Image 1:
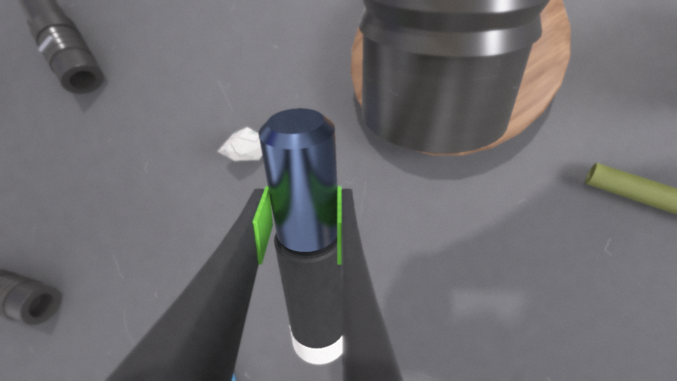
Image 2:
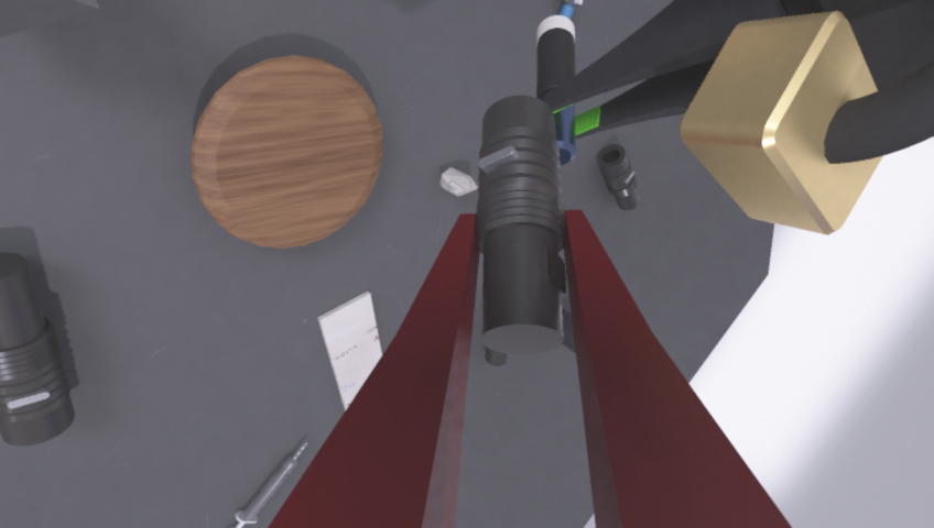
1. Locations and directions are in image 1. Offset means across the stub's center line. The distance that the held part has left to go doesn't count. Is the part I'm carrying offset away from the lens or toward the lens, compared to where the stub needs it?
It's offset toward the lens.

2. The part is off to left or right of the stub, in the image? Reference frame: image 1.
Right

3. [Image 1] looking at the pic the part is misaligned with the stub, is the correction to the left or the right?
to the left

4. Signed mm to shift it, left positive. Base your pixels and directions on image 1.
26.0 mm

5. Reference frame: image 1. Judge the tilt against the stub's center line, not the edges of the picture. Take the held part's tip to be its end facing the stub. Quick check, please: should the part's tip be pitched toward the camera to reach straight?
Yes

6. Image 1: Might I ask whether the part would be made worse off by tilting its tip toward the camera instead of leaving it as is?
No
